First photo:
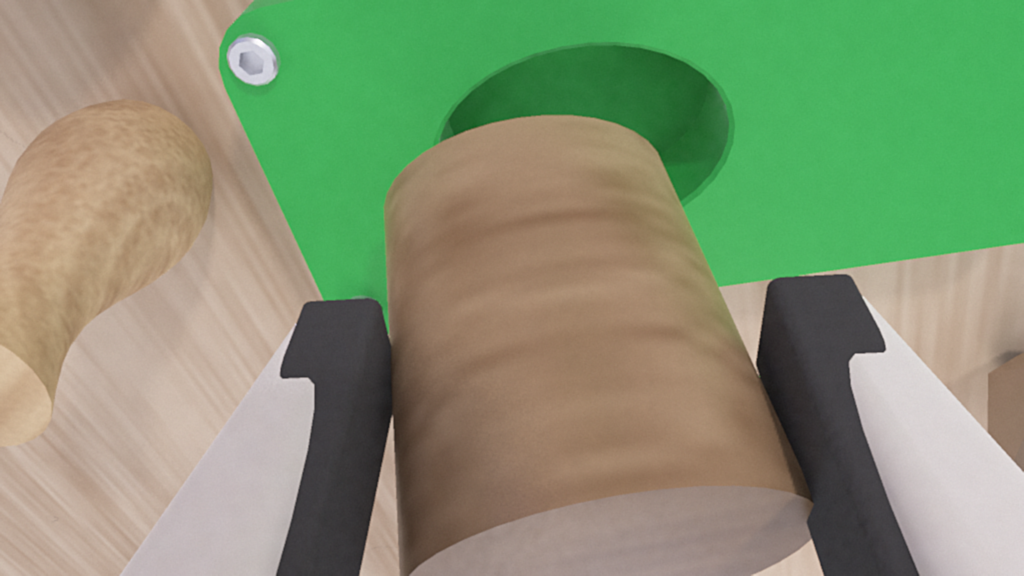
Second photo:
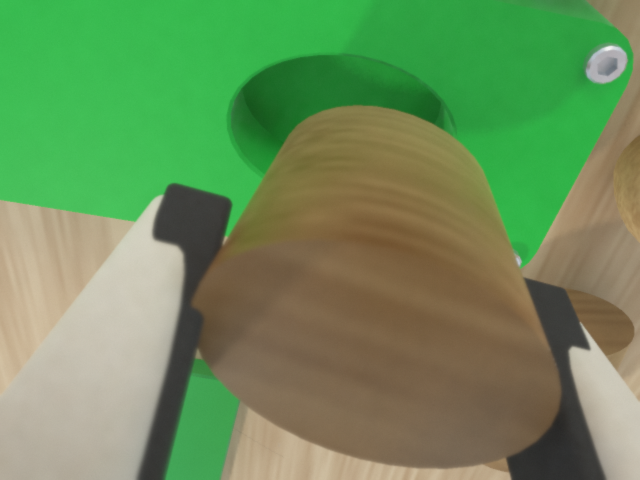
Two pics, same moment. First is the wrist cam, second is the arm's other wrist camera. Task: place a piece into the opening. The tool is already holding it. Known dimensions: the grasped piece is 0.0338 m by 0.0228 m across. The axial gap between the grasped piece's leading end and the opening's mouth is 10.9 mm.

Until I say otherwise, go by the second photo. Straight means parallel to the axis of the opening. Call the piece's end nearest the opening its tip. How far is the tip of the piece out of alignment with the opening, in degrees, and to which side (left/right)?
4 degrees, right

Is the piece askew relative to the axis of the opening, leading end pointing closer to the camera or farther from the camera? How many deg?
farther, 12°

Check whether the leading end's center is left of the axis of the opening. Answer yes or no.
no

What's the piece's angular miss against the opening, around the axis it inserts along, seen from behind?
7 degrees clockwise

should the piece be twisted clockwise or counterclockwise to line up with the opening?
counterclockwise

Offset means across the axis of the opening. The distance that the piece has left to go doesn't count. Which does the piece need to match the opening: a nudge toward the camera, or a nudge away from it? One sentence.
It needs a nudge toward the camera.
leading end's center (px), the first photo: (525, 198)
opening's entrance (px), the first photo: (580, 151)
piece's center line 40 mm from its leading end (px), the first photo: (598, 502)
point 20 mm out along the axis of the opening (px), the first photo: (588, 238)
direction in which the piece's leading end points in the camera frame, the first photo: [-0.14, -0.72, 0.68]
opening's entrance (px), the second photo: (342, 136)
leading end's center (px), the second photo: (385, 182)
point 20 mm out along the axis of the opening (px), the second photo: (343, 203)
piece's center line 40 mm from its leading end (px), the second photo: (375, 329)
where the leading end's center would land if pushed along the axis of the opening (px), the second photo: (381, 148)
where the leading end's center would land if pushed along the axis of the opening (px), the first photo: (526, 154)
